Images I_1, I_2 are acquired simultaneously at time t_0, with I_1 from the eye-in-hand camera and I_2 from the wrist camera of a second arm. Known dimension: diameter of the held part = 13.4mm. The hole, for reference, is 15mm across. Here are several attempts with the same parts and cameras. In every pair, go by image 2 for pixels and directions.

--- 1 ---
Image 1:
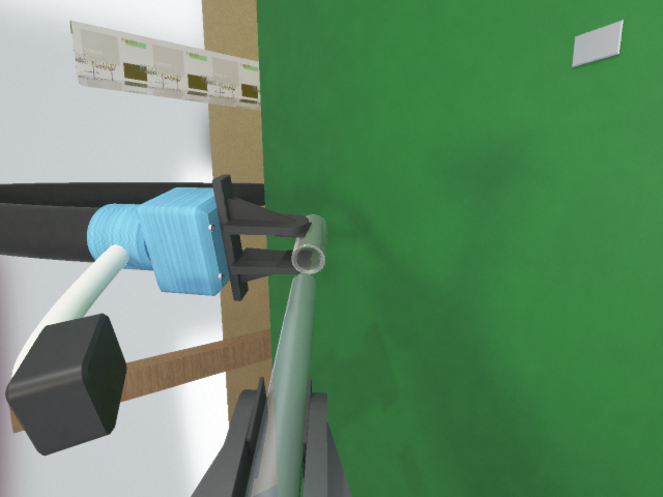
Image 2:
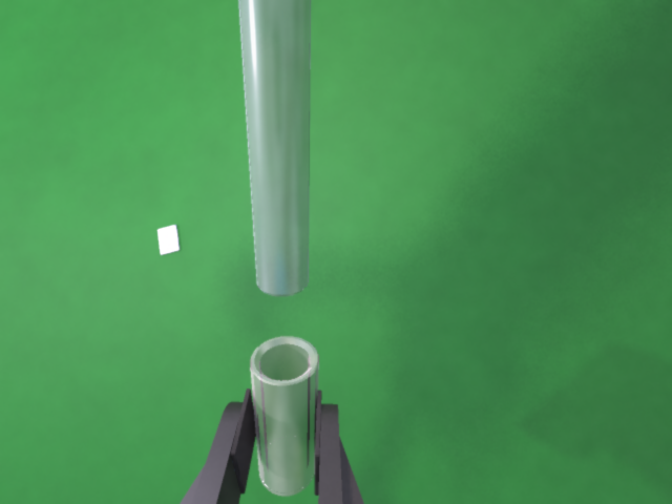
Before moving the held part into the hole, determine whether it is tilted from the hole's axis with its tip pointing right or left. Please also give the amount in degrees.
0°
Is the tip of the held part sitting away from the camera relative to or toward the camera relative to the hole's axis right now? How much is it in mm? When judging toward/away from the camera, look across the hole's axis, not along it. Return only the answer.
0.0 mm
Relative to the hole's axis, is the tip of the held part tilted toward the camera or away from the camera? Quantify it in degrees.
0°
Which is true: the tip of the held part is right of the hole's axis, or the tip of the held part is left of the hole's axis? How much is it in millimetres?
0.0 mm
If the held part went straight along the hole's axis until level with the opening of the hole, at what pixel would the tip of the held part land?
(285, 357)
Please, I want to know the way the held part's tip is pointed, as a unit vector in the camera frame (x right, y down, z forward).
[-0.03, 0.91, 0.41]
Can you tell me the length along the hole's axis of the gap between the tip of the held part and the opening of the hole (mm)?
24.9 mm

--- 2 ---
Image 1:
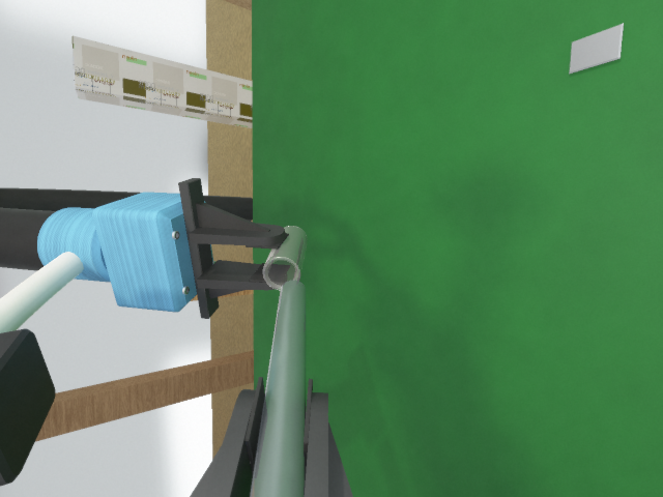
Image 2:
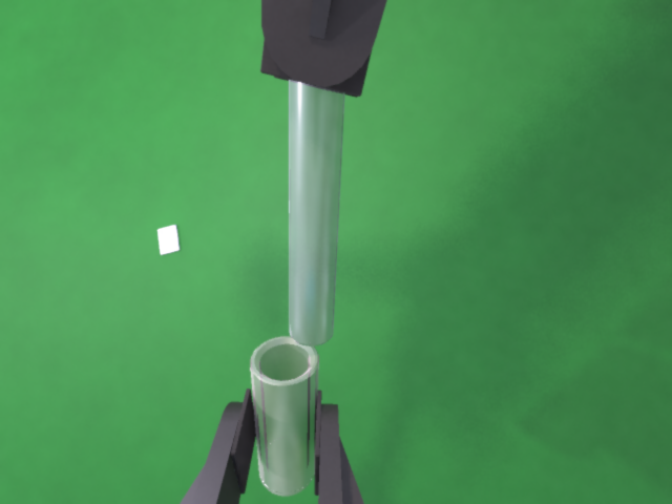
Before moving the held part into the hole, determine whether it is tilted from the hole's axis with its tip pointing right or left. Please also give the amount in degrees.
left, 1°
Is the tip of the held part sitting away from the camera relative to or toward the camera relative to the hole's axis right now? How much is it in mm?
away, 5.6 mm
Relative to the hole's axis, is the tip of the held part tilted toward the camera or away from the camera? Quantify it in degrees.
toward, 4°
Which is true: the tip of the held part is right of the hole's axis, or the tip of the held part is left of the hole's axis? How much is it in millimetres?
right, 7.9 mm
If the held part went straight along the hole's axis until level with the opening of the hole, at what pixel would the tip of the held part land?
(311, 343)
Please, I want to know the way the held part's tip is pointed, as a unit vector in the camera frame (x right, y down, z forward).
[-0.04, 0.94, 0.34]
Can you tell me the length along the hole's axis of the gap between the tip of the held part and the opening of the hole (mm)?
3.8 mm

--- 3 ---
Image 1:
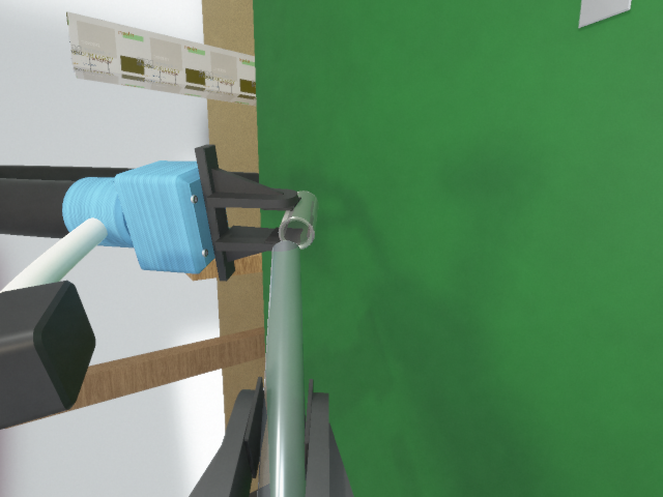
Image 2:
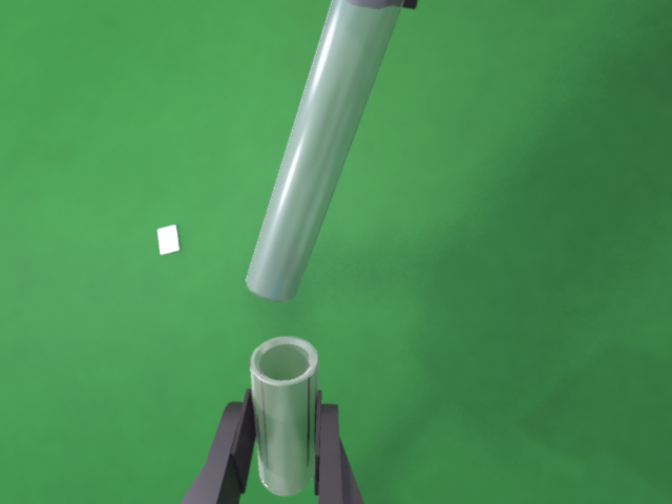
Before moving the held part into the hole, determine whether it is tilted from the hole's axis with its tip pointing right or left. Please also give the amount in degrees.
left, 19°
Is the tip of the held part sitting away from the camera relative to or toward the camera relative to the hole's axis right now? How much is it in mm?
toward, 1.5 mm
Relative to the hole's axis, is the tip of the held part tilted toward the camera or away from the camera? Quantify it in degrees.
toward, 3°
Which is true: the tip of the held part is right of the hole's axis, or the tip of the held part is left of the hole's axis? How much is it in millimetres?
left, 3.2 mm
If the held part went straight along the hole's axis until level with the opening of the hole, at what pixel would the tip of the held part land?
(274, 362)
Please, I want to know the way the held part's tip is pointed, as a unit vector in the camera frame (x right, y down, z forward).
[-0.34, 0.89, 0.29]
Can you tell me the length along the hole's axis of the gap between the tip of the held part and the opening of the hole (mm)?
24.5 mm
